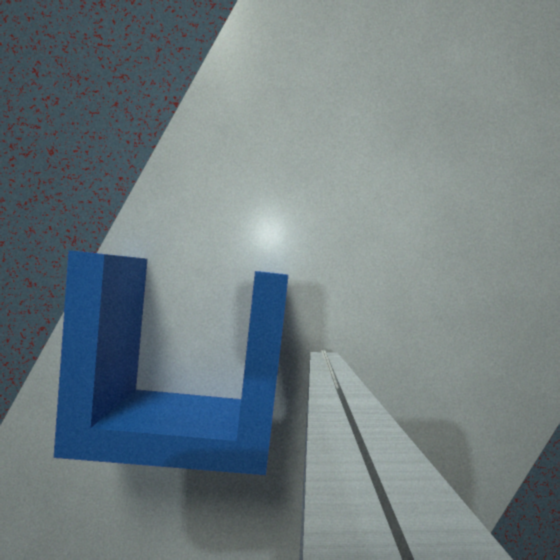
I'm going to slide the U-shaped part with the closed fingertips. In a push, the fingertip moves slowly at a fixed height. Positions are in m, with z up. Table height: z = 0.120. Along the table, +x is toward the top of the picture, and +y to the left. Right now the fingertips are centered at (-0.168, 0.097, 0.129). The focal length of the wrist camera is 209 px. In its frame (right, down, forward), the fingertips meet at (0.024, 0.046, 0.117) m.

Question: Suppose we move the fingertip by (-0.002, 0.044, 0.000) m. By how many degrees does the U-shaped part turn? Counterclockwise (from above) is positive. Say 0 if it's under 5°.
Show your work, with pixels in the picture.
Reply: The push goes from (322, 361) to (242, 365).
In the picture, it goes mostly left.
The center of mass is at (183, 372). Projected to the push's height, it's at (188, 366).
The push's line passes through the center of mass.
Pushing left, through the center of mass, slides it with almost no turn.
Answer: 0
